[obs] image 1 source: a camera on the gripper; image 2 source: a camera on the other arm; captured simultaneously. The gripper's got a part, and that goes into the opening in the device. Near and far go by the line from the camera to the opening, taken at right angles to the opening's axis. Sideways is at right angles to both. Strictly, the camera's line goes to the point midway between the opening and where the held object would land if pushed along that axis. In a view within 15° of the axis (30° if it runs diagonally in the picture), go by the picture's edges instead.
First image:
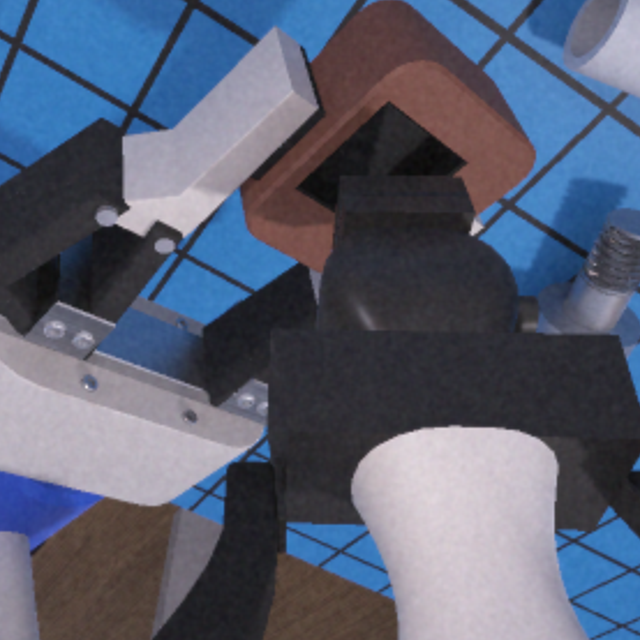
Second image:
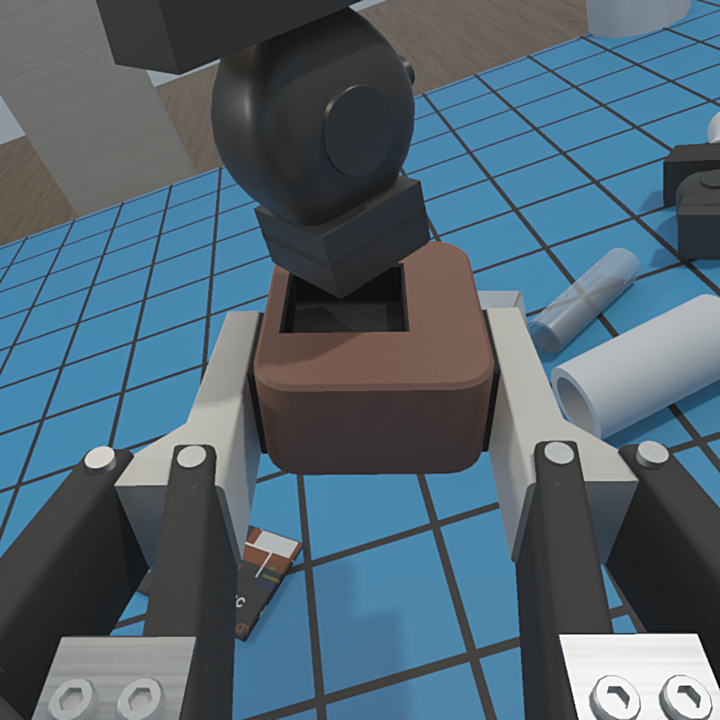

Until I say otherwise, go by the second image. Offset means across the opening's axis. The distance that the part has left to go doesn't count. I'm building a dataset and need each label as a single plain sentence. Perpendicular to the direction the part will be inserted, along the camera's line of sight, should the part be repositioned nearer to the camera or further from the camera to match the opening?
It should be repositioned further from the camera.

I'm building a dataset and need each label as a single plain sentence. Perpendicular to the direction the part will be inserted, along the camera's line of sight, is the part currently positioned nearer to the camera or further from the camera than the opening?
It is positioned nearer to the camera.

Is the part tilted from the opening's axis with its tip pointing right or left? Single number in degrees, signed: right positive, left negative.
11
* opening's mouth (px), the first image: (381, 175)
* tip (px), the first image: (391, 222)
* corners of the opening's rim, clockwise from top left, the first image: (298, 187), (388, 104), (464, 163), (375, 235)
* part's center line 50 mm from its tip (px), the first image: (436, 417)
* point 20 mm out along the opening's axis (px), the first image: (407, 244)
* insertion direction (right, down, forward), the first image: [-0.11, -0.77, 0.63]
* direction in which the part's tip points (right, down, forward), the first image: [0.04, -0.68, 0.73]
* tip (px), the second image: (350, 255)
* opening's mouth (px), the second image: (345, 295)
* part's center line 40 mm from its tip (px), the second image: (292, 38)
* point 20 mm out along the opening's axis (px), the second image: (341, 208)
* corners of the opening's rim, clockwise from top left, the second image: (293, 265), (401, 264), (406, 329), (282, 331)
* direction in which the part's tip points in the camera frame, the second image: [0.22, 0.77, 0.60]
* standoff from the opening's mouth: 11.1 mm
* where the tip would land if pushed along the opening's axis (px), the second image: (352, 301)
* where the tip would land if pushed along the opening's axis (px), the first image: (377, 186)

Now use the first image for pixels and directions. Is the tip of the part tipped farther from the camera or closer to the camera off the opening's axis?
farther

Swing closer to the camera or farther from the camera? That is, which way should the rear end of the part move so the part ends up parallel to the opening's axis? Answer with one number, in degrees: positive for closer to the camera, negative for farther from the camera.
-11
